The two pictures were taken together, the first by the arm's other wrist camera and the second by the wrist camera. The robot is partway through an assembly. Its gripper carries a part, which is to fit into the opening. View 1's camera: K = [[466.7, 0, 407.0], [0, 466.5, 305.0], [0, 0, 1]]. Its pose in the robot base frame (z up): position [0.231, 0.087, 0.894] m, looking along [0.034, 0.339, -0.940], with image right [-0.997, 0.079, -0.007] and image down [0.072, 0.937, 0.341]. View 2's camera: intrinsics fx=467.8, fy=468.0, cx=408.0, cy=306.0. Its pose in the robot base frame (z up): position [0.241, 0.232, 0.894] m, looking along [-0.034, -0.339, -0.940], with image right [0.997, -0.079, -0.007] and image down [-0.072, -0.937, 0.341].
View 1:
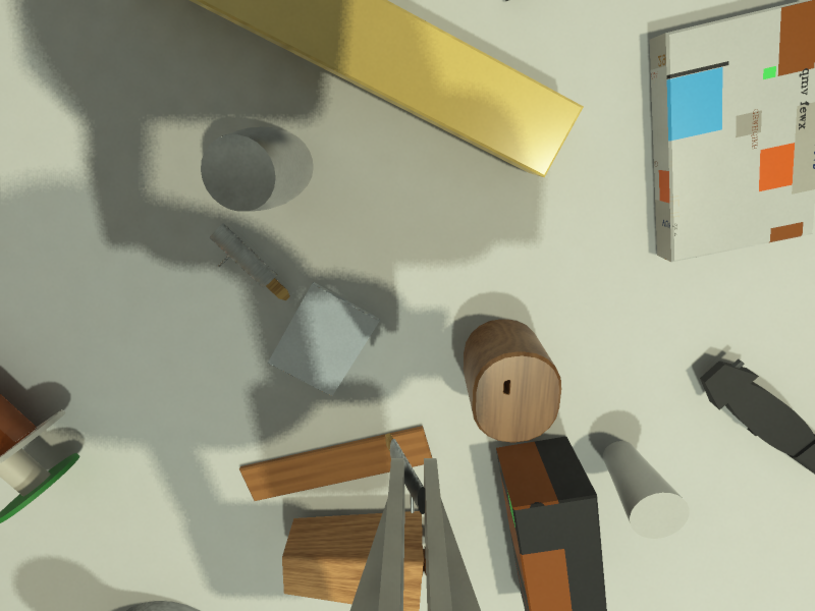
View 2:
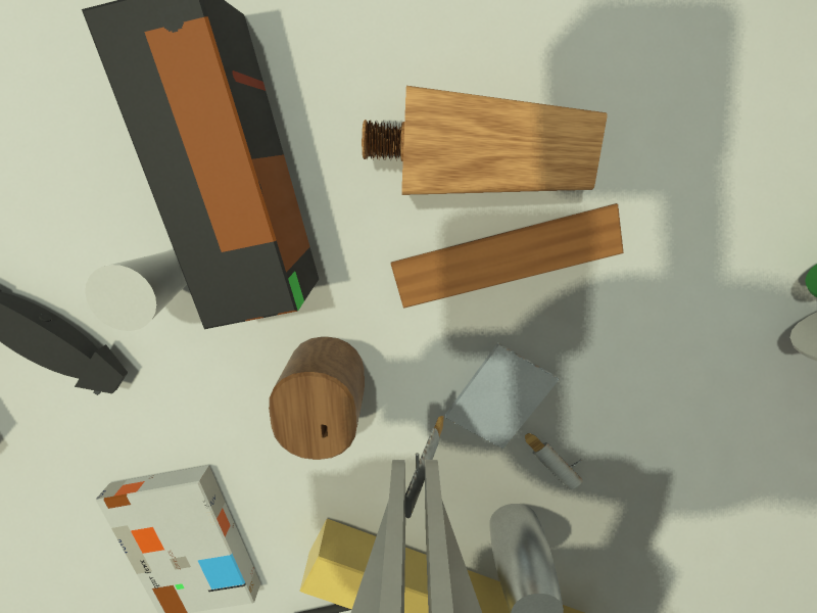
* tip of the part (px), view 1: x=386, y=436
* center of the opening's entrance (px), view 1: x=506, y=387
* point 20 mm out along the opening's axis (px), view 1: x=523, y=430
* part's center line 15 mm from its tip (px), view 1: x=402, y=465
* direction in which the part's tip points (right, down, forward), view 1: [-0.30, -0.20, 0.93]
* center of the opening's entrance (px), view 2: x=324, y=431
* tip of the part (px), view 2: x=442, y=418
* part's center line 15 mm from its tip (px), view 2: x=426, y=459
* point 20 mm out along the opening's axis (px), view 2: x=310, y=479
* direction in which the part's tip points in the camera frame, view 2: [0.32, -0.44, 0.84]
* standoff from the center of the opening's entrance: 9 mm
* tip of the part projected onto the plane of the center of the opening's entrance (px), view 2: x=440, y=401
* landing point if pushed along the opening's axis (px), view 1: x=387, y=418
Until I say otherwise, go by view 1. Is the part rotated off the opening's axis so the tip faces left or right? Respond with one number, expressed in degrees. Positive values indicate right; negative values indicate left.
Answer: -19
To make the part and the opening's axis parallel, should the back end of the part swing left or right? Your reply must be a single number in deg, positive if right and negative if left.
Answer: -19
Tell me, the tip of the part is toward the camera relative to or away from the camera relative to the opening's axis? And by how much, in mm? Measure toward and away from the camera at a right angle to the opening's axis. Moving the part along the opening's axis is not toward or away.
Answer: away, 5 mm
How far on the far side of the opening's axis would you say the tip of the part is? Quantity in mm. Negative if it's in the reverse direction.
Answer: 5
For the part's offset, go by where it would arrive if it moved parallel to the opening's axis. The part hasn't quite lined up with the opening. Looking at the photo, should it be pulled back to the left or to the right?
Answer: It should be pulled back to the right.
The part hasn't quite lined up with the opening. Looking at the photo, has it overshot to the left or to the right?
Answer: It has overshot to the left.
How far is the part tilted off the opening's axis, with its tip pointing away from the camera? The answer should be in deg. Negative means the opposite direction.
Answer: 5
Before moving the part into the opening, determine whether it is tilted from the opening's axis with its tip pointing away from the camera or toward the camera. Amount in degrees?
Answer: away, 5°
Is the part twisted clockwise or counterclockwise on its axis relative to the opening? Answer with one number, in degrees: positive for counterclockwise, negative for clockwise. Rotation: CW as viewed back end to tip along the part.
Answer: 0
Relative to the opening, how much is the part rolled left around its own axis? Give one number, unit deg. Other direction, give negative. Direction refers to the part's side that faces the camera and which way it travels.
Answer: 0
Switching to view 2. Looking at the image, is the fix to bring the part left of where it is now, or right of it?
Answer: The fix is to bring it left.
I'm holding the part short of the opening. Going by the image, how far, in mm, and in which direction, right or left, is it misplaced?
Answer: 32 mm, right
